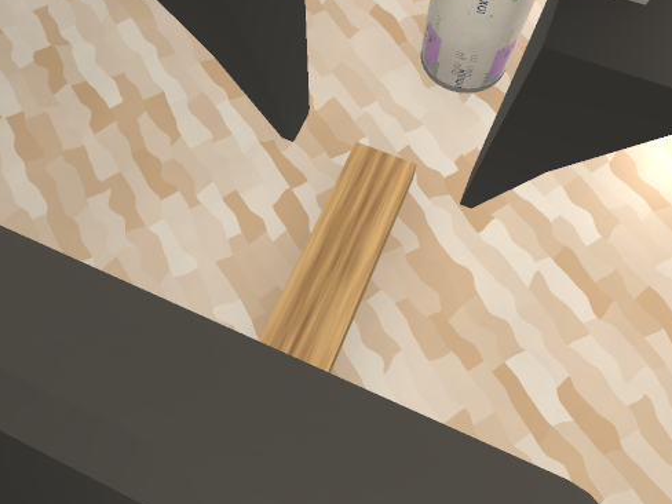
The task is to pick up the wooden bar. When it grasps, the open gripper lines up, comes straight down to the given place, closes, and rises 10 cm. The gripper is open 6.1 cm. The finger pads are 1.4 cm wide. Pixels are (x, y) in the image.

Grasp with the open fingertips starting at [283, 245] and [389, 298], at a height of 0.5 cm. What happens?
It's held firmly, and lifts cleanly.
